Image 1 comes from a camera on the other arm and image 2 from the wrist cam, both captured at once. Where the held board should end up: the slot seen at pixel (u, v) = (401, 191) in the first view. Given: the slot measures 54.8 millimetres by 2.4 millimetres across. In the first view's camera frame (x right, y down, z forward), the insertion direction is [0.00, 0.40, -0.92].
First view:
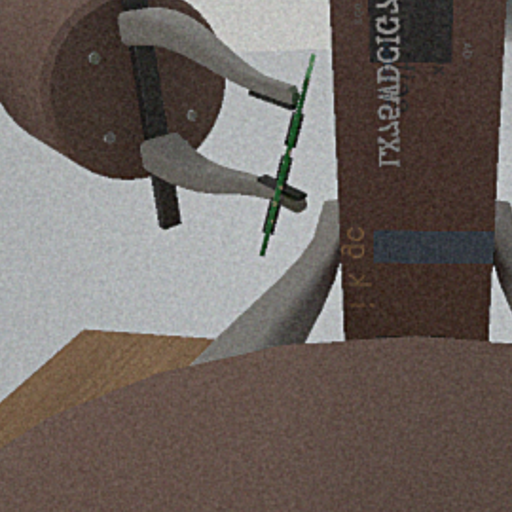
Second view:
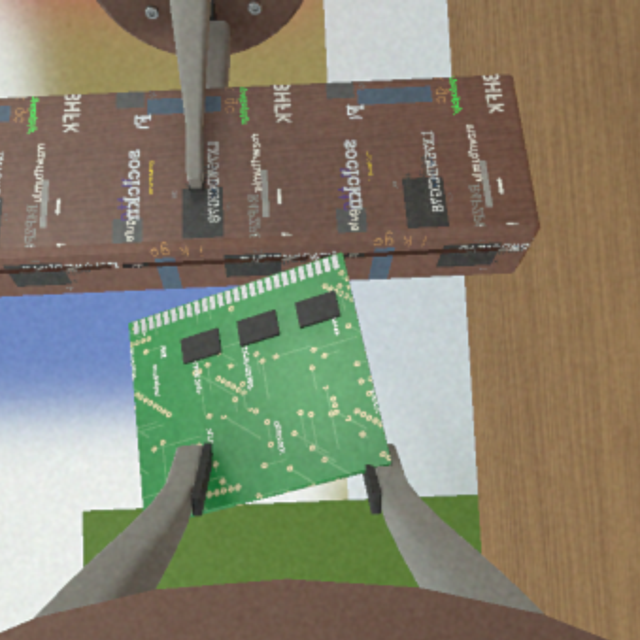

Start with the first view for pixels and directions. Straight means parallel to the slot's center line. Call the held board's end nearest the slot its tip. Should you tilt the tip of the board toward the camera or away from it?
away
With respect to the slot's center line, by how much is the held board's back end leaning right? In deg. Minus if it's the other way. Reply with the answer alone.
-4
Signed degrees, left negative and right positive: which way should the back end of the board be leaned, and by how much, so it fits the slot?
+4°
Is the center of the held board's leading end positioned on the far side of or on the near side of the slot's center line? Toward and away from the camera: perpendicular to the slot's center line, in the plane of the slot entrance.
far side
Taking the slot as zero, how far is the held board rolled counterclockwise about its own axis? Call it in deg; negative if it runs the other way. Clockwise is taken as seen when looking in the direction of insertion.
+17
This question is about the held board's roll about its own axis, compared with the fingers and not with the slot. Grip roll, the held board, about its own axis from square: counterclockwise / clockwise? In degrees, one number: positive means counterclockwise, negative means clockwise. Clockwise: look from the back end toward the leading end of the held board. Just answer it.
+17
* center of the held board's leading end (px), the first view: (283, 170)
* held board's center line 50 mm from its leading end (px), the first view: (294, 130)
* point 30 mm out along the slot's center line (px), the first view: (403, 147)
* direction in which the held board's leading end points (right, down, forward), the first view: [0.11, 0.29, -0.95]
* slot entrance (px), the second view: (215, 261)
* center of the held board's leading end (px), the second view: (232, 290)
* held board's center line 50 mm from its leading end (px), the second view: (262, 486)
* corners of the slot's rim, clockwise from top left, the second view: (121, 263), (309, 255), (309, 259), (123, 268)
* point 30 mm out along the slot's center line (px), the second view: (217, 355)
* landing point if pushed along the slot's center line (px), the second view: (229, 185)
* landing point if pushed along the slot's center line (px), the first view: (263, 215)
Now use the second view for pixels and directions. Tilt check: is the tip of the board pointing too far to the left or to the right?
left
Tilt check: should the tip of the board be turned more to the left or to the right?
right
